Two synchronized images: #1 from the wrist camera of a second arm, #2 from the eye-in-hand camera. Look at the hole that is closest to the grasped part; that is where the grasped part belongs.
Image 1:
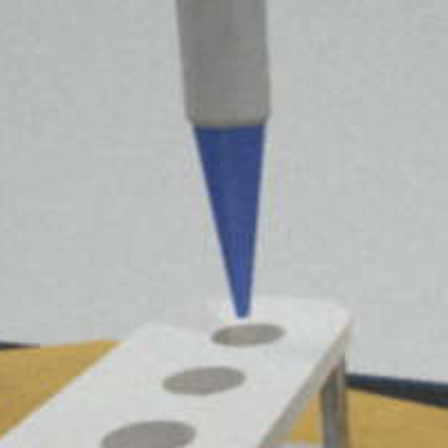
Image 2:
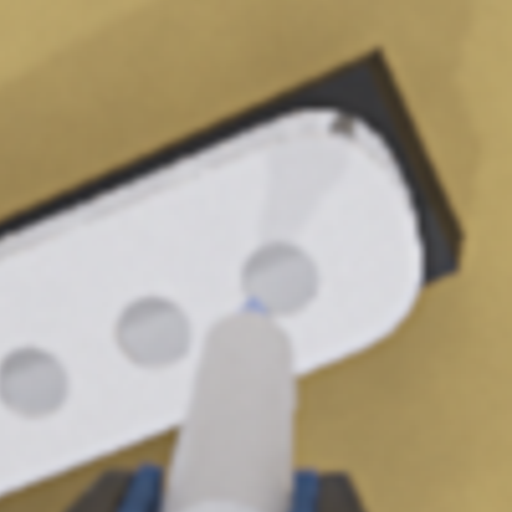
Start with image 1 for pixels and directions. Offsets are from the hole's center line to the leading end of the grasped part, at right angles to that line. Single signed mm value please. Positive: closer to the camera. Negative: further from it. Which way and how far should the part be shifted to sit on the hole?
-4.6

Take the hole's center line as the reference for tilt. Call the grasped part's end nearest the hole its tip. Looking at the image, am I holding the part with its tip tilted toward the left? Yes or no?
Yes

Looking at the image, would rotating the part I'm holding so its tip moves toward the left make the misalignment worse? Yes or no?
Yes
